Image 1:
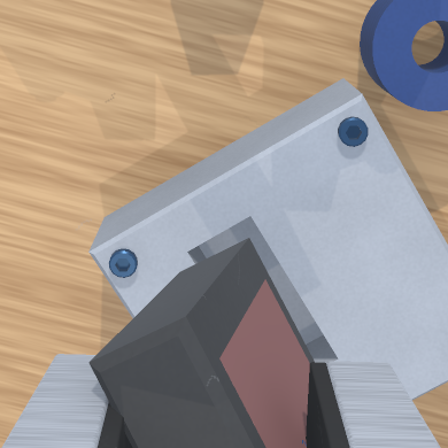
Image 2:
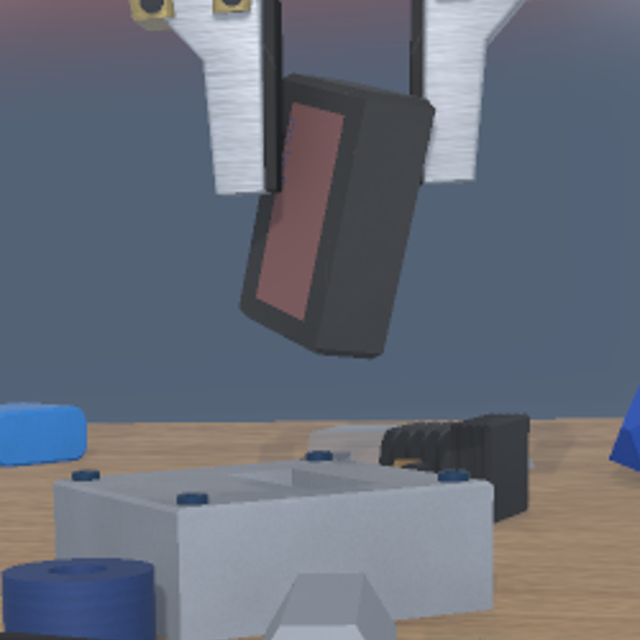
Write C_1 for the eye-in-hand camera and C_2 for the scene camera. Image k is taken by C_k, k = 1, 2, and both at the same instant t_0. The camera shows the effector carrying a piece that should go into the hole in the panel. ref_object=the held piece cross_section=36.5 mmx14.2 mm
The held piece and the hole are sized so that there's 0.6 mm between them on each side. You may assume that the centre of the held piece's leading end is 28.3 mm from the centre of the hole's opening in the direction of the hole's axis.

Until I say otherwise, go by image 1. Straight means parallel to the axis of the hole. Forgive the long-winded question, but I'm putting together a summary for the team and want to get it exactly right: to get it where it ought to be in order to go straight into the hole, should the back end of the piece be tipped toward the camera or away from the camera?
Away
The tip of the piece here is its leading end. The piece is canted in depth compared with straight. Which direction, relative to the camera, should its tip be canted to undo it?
Toward the camera
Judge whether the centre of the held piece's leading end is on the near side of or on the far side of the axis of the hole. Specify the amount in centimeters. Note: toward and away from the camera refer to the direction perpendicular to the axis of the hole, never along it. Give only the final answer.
0.55 cm to the near side
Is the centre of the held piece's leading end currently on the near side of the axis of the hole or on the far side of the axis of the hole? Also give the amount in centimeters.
0.55 cm to the near side
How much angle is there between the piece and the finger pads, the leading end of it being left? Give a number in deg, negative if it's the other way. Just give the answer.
-12
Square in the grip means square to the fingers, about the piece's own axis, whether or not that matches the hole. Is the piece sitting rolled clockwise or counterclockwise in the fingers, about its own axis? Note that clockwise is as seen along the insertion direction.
counterclockwise
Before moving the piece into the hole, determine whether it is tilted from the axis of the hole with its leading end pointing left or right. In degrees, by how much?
11° right
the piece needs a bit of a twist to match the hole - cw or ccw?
ccw
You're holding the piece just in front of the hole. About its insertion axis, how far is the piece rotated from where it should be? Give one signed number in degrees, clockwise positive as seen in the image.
+2°
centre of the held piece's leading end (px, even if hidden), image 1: (263, 343)
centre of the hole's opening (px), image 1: (263, 306)
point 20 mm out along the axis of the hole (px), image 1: (270, 349)
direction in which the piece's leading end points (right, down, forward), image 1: [0.22, -0.09, 0.97]
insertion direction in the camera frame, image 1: [0.01, -0.20, 0.98]
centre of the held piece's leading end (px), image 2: (306, 337)
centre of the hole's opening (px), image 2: (301, 478)
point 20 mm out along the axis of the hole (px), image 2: (299, 378)
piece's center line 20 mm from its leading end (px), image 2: (327, 234)
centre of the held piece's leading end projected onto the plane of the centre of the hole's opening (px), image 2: (308, 481)
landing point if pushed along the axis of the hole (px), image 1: (255, 282)
